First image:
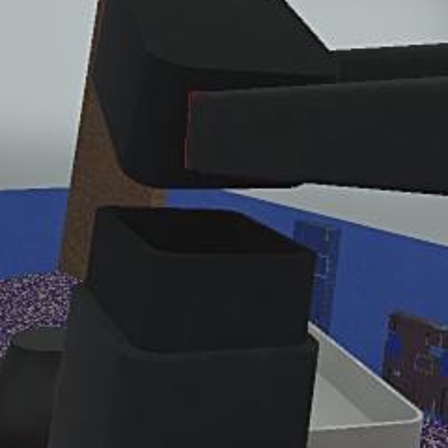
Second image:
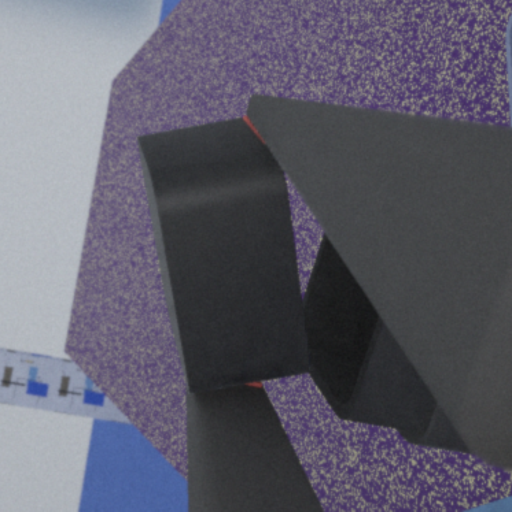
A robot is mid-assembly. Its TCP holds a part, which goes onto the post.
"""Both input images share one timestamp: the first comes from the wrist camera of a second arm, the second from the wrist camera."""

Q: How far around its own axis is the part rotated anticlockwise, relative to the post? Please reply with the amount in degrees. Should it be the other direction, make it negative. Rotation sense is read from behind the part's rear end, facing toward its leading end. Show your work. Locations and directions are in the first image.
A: Across its leading end, its midline runs from (104, 120) to (278, 125)
Matched to the post, that would run from (104, 120) to (278, 124)
So it's rolled about 1° clockwise
Answer: -1
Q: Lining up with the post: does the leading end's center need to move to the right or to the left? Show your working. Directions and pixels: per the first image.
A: Leading end at (195, 122), post at (201, 229)
Gap along the axis ≈ 22.0 mm
Pushed straight on, it lands at (182, 218)
Its miss has a component of 19.7 px to the left
Scale that way ≈ 4.52 px/mm
Offset = 19.7 / 4.52 = 4.4 mm
Answer: right
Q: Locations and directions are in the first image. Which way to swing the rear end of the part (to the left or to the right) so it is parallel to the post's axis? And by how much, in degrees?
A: left, 5 deg
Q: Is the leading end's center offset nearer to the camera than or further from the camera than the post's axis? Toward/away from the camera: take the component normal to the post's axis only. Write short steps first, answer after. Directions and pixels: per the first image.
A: The first image: leading end at (195, 122), post at (201, 229)
The second image: leading end at (272, 237), post at (342, 296)
Let g be the gap along the axis, d the offset away from the first image's camera, and s the offset to the right in the first image
s ≈ -4.4 mm
In the first image it looks 23.6 mm out along the axis: 0.98 g + 0.19 d = 23.6
In the second image it looks -10.6 mm across the axis (down is positive): -0.73 d + 0.69 s = -10.6
Solving: g = 22.1 mm, d = 10.4 mm
Answer: further
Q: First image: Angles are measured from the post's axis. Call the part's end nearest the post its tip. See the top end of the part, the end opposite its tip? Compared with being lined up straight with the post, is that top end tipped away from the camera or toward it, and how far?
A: Toward the camera, 24 degrees.
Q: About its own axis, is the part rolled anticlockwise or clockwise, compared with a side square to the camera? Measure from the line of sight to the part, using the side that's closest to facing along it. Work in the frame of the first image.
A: anticlockwise
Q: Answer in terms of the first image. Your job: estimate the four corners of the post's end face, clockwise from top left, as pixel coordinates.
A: (91, 204), (235, 209), (326, 257), (152, 257)
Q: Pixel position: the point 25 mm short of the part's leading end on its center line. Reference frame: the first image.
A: (219, 24)
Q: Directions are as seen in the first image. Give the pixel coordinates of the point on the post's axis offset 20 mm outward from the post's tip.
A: (213, 137)
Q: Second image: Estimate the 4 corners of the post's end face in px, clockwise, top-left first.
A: (340, 181), (413, 235), (346, 430), (288, 343)
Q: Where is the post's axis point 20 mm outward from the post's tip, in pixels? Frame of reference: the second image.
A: (267, 281)
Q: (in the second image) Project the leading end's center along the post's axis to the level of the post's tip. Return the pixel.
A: (356, 254)
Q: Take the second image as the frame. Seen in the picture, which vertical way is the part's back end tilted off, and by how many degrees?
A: Down, 21°
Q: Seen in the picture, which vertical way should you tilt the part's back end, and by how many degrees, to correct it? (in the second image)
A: Up, 21°
